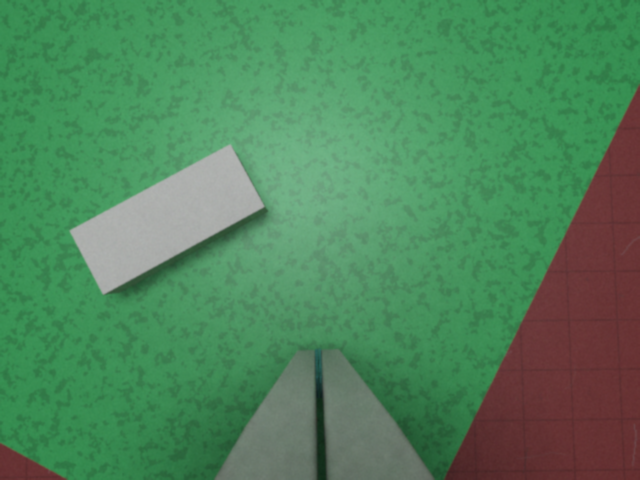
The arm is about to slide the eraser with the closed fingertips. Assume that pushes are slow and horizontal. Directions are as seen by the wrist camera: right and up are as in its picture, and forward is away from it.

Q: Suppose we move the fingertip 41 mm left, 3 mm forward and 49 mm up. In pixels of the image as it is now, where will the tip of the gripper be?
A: [191, 204]

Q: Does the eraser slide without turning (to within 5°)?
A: No
